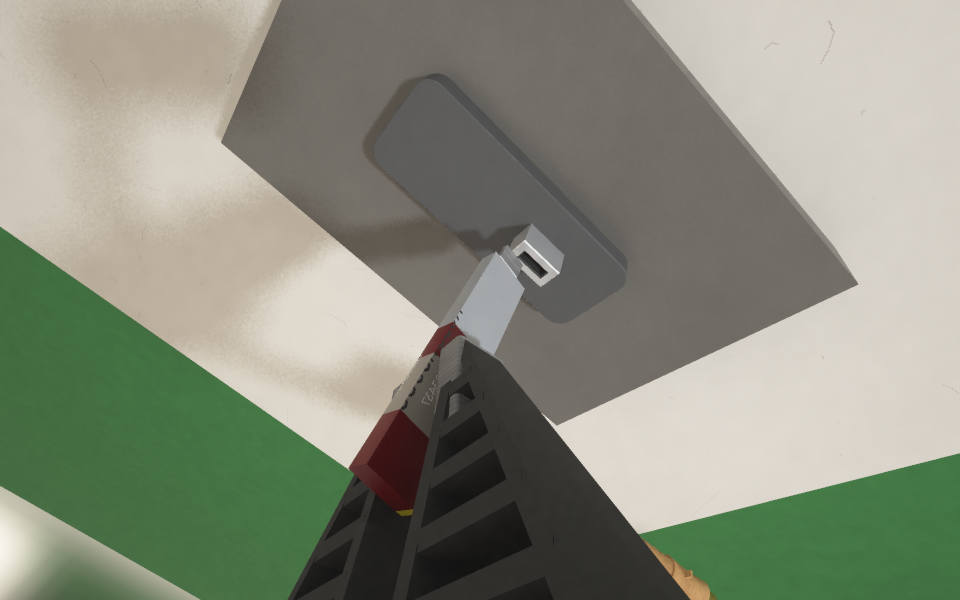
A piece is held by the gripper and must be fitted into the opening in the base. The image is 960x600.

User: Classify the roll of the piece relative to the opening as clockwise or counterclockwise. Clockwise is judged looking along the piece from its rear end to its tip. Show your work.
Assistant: Across its tip, its midline runs from [506, 245] to [520, 265]
Matched to the opening, that would run from [504, 246] to [522, 264]
So it's rolled about 10° clockwise
Answer: clockwise
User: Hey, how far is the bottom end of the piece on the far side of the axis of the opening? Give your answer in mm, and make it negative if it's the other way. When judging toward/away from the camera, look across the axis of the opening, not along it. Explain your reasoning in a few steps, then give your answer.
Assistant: Tip at [513, 255], opening at [532, 264]
Gap along the axis ≈ 2.6 mm
Pushed straight in, it lands at [515, 251]
Its miss has a component of 6.2 px to the near side
Scale that way ≈ 2.59 px/mm
Offset = 6.2 / 2.59 = 2.4 mm
Answer: -2.4
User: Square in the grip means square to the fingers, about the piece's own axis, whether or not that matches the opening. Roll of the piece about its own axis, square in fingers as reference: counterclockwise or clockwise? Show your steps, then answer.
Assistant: Across its tip, its midline runs from [506, 245] to [520, 265]
Square in the fingers, that would run from [504, 246] to [522, 264]
So it's rolled about 10° clockwise
Answer: clockwise
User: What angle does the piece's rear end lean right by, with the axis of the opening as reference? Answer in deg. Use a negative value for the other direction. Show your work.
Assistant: Tip at [513, 255]
50 mm back along its center line: [455, 361]
If it were straight, that would be at [468, 361]
The difference has a component of 12.5 px left
At about 4.15 px/mm, that's 12.5 / 4.15 = 3.0 mm
Its rear end leans asin(3.0 / 50) = 3° that way, so its tip points right
Answer: -3
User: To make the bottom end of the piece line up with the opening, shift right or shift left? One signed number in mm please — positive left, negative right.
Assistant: -6.9
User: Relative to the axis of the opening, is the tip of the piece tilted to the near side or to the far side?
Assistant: near side
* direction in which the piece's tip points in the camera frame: [0.33, -0.58, 0.74]
